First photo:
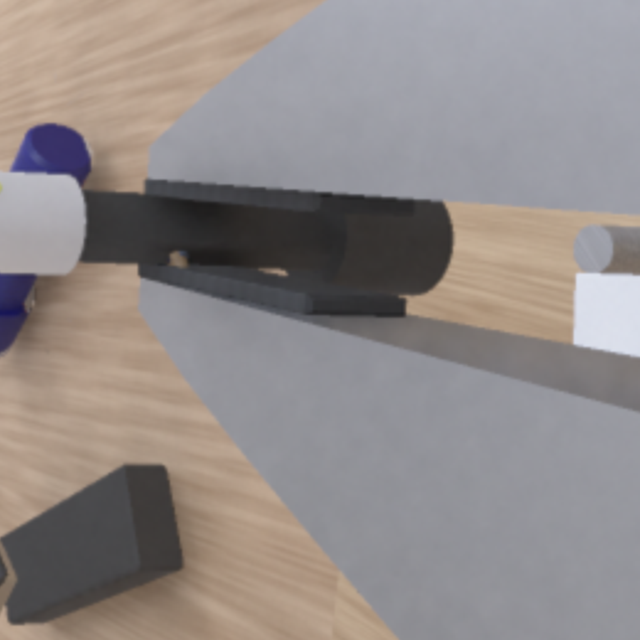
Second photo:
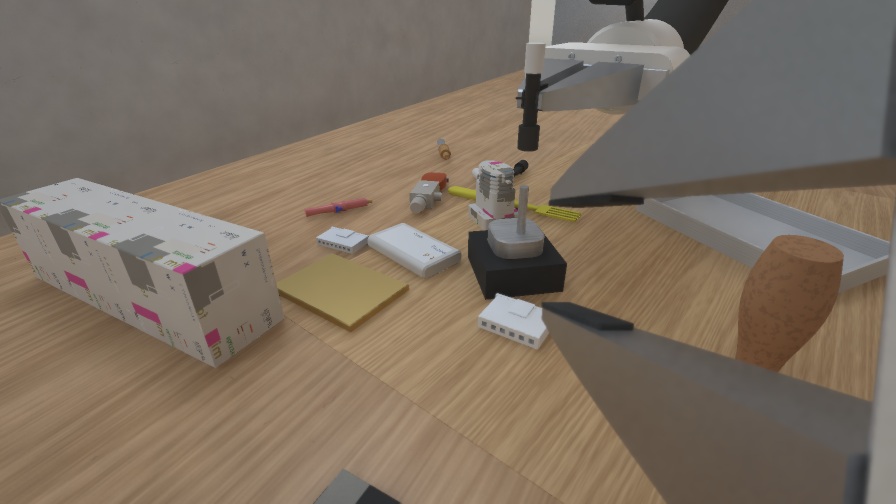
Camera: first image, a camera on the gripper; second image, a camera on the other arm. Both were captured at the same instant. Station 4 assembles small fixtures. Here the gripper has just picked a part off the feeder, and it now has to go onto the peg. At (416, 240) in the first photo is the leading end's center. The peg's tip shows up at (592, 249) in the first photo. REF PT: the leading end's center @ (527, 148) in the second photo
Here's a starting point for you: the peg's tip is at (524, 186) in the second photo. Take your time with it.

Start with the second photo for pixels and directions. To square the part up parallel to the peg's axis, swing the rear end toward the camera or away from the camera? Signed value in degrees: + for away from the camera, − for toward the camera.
0
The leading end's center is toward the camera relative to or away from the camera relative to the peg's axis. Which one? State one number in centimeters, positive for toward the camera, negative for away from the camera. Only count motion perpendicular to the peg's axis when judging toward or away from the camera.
0.00
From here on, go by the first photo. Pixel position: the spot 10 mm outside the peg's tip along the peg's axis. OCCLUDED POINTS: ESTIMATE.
(523, 245)
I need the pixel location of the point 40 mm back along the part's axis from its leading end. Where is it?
(95, 226)
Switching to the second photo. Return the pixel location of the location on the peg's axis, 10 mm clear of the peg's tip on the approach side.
(525, 171)
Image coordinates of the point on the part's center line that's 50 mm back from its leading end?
(534, 60)
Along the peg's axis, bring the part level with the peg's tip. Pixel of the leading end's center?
(524, 186)
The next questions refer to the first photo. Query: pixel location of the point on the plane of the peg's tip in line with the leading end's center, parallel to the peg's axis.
(592, 249)
